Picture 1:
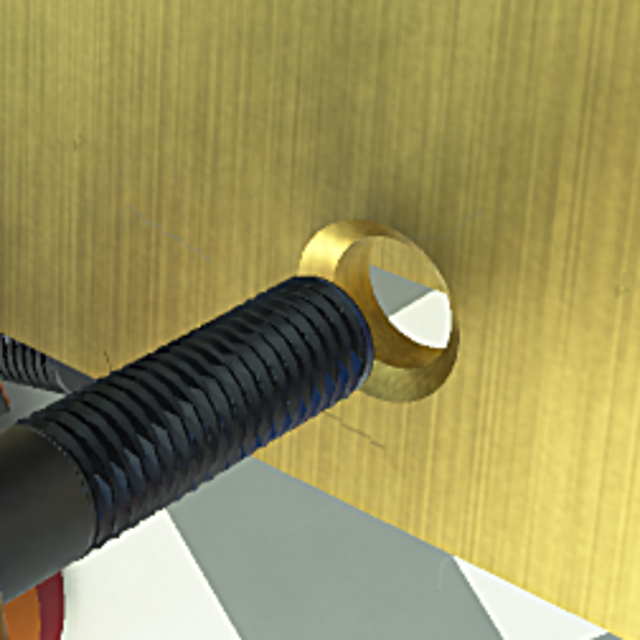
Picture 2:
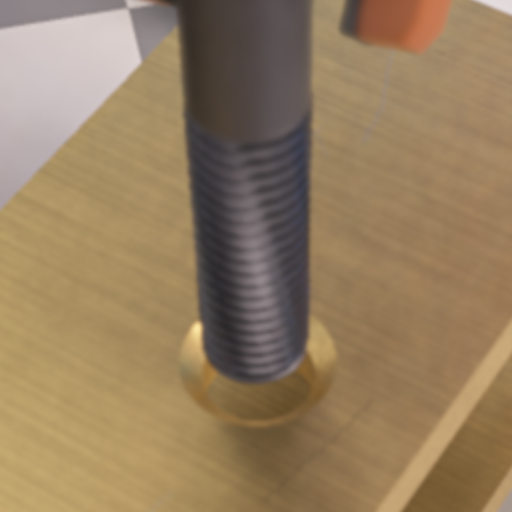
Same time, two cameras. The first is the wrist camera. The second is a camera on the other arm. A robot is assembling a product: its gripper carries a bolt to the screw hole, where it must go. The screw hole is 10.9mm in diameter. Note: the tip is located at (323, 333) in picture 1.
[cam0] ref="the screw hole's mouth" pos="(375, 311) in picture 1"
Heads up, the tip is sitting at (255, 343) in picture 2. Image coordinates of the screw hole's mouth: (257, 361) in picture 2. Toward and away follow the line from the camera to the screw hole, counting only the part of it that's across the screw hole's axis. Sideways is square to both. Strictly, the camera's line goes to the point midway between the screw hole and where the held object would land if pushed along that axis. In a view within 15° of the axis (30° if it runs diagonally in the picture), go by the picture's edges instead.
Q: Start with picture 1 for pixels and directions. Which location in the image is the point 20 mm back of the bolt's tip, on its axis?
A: (151, 431)
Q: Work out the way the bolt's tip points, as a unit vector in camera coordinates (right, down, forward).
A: [0.73, -0.25, 0.64]
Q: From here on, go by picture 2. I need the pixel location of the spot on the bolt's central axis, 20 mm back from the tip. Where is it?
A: (250, 195)
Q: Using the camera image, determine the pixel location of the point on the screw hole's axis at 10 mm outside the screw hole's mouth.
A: (255, 294)
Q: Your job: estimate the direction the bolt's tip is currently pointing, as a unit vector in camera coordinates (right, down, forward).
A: [0.02, 0.55, 0.83]
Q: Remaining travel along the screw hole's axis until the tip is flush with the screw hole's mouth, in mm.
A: 4.7 mm
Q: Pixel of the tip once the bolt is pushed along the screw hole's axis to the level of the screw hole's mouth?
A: (256, 374)
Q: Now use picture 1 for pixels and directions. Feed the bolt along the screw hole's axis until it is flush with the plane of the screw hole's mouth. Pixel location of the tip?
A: (360, 313)
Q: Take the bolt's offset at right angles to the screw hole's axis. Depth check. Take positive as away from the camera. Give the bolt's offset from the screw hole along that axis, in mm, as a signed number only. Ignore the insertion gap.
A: +1.4
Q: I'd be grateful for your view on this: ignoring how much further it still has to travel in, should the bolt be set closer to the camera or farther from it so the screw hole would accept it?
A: closer
